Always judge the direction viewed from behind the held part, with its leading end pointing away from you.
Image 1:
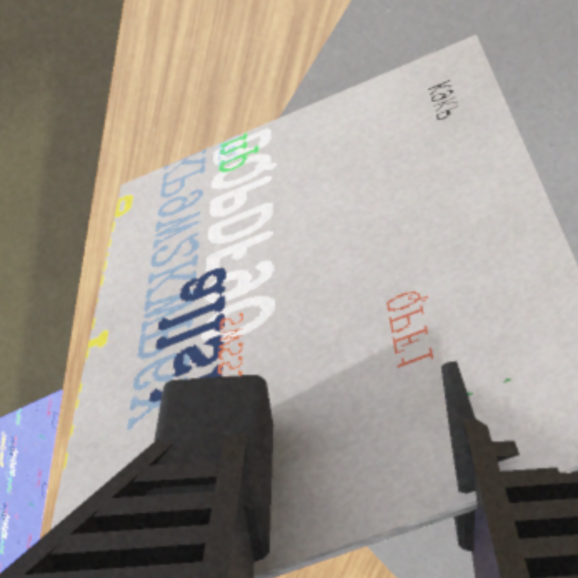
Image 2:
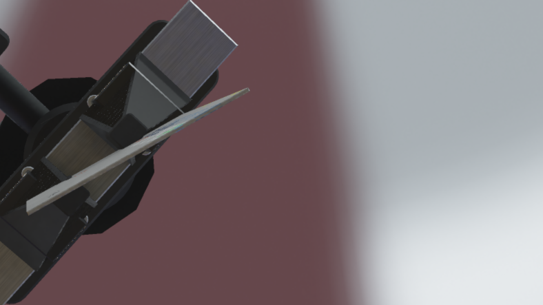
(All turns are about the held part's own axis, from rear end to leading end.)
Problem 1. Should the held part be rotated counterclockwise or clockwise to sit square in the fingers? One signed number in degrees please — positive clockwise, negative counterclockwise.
19

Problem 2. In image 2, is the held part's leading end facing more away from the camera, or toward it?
Toward
